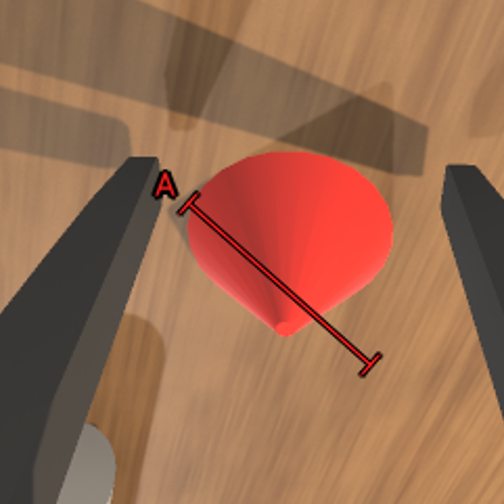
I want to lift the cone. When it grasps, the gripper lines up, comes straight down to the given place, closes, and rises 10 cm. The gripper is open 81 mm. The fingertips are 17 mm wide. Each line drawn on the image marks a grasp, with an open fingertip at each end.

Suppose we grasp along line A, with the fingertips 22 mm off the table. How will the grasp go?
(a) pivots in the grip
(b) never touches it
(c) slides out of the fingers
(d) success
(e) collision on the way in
c
